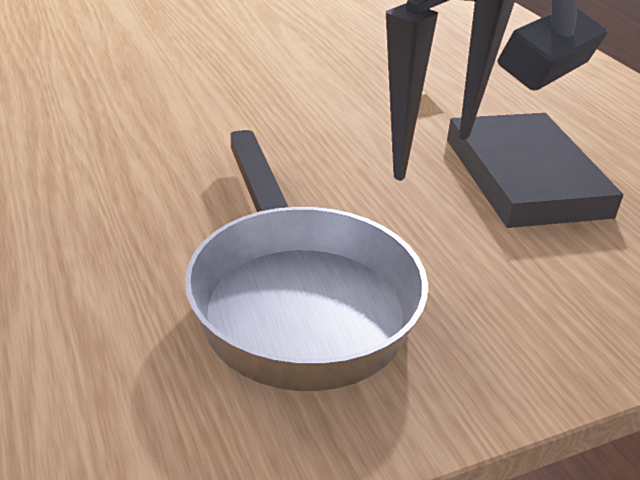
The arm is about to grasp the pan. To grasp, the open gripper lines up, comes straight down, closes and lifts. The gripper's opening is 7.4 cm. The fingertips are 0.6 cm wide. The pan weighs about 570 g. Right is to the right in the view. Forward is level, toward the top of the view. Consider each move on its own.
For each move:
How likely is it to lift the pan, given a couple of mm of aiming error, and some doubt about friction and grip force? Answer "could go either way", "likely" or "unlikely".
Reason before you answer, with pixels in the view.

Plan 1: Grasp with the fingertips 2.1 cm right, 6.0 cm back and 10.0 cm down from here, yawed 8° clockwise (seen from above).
Open fingertips: [417, 345] and [486, 301]
Their height above the table: 0.7 cm
Way in: a finger hits the pan at [415, 315].
Answer: unlikely

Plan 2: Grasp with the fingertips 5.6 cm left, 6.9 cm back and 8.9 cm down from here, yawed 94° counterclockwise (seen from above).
Open fingertips: [305, 292] and [392, 339]
Their height above the table: 1.9 cm
Way in: a finger hits the pan at [400, 330].
Answer: unlikely
